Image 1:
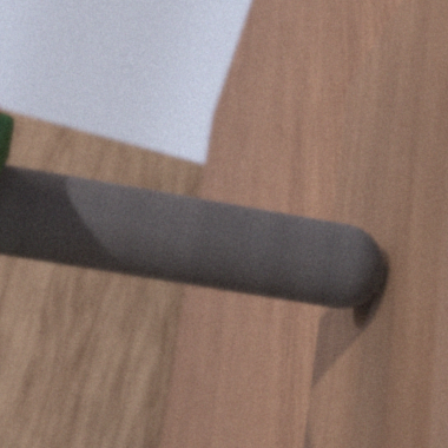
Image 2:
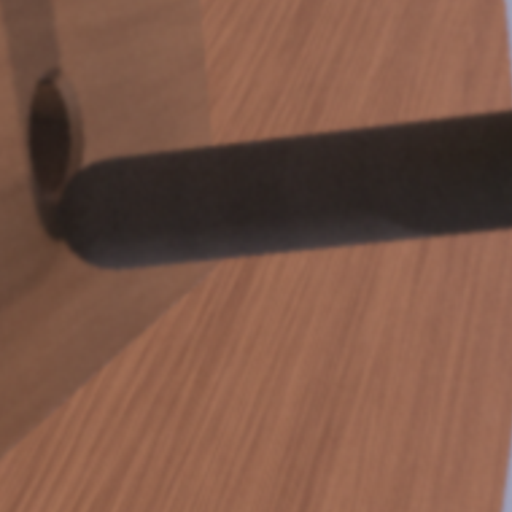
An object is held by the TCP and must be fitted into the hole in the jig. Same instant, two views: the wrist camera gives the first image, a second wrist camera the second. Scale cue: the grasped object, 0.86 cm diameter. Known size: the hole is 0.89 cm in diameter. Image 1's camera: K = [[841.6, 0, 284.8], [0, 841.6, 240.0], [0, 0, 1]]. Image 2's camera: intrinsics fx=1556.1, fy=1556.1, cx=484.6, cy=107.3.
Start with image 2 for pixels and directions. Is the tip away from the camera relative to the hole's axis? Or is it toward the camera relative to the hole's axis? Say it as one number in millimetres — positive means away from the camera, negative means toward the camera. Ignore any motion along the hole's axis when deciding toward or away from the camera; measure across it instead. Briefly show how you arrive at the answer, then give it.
Image 2: tip at [64, 219], hole at [57, 136]
Image 1: tip at [381, 273], hole at [361, 287]
Let g be the gap along the axis, d the offset away from image 2's camera, and s the offset downward in image 2
s ≈ 6.3 mm
In image 2 it looks 0.3 mm out along the axis: 0.92 g + 0.39 d - 0.01 s = 0.3
In image 1 it looks -1.9 mm across the axis (down is positive): -0.97 d - 0.24 s = -1.9
Solving: g = 0.2 mm, d = 0.4 mm
Answer: 0.4
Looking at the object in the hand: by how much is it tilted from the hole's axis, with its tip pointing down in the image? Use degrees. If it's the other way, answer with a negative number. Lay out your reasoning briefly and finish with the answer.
Tip at [64, 219]
30 mm back along its center line: [445, 176]
If it were straight, that would be at [452, 208]
The difference has a component of 32.1 px up in the image
At about 13.7 px/mm, that's 32.1 / 13.7 = 2.3 mm
Its rear end leans asin(2.3 / 30) = 4° that way, so its tip points down in the image
Answer: 4
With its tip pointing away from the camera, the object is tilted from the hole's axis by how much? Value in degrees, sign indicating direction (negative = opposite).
4
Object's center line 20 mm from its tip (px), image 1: [185, 240]
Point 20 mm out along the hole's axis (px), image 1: [181, 242]
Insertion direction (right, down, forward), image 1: [0.95, 0.25, 0.20]
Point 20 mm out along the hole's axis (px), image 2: [313, 127]
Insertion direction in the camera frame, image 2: [-0.99, 0.04, 0.14]
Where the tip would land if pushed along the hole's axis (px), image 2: [61, 219]
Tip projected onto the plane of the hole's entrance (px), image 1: [383, 273]
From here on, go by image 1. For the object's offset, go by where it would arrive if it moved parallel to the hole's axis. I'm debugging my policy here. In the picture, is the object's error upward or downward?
Upward
